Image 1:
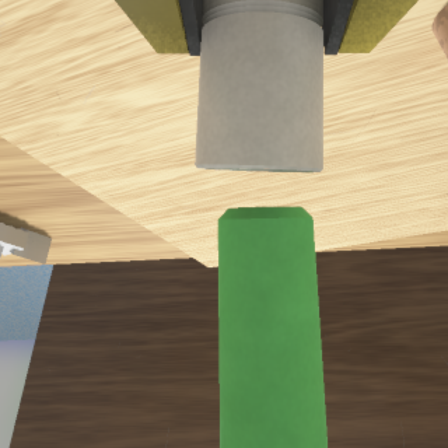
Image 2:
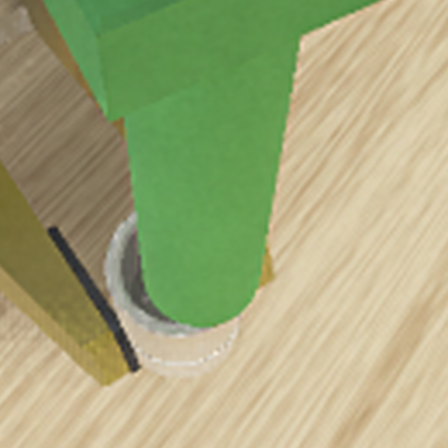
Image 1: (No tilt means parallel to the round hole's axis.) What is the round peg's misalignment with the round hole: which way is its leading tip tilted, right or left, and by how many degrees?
Left, 3 degrees
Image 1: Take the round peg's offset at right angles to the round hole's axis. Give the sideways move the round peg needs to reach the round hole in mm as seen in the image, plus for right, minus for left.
-1.1 mm
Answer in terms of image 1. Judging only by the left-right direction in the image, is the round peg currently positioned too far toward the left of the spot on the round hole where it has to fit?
No
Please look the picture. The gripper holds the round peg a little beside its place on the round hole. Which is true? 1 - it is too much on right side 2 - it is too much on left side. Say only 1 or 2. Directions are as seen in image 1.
1
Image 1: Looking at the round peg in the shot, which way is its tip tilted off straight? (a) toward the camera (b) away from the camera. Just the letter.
b
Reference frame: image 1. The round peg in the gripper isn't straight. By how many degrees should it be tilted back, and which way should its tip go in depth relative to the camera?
5°, tip toward the camera
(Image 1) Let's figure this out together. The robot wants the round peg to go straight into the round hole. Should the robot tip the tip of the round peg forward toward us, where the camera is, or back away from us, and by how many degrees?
Forward toward us, 5 degrees.
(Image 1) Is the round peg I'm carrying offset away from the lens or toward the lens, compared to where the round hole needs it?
It's offset away from the lens.
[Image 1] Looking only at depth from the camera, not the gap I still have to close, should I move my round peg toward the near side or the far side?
Toward the near side.
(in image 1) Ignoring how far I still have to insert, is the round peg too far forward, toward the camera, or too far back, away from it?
It's too far back.
